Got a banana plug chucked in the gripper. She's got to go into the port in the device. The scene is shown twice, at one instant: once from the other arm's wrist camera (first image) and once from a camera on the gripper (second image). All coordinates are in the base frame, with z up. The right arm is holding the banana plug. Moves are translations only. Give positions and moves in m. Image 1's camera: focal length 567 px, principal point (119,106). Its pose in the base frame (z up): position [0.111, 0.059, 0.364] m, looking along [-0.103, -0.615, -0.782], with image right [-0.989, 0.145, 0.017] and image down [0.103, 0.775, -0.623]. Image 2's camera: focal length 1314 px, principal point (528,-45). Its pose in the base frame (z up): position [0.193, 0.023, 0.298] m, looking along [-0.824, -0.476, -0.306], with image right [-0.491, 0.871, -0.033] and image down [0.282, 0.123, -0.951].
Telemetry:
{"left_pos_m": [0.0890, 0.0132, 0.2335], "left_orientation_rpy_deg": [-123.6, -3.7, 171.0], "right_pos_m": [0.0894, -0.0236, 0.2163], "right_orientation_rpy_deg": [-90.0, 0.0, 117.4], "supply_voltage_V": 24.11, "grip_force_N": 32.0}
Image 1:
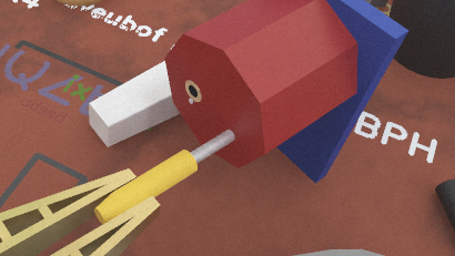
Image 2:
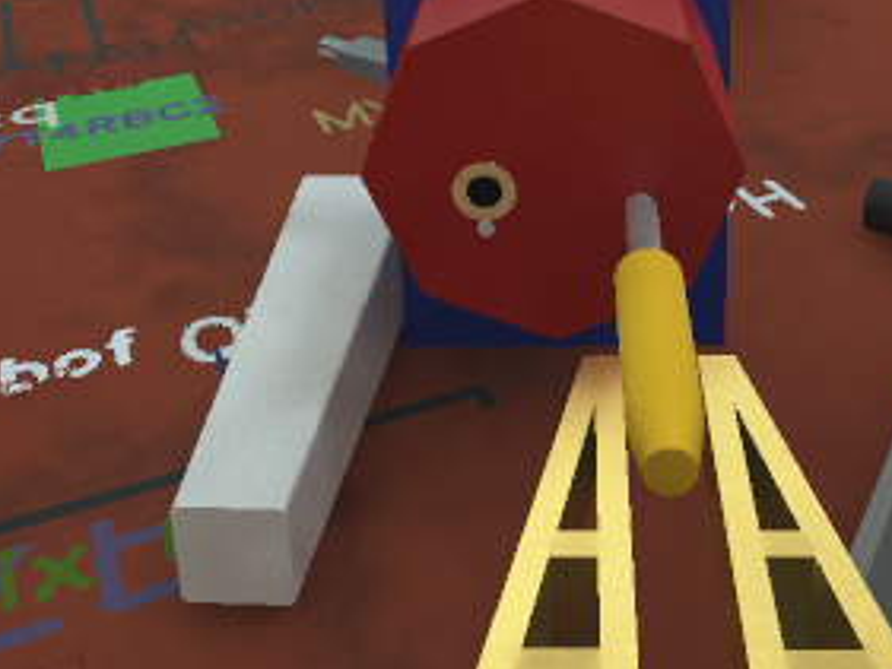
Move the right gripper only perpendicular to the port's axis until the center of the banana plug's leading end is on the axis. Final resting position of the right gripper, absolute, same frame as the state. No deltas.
[0.0984, -0.0411, 0.2184]

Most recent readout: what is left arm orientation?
[-123.6, -3.7, 171.0]
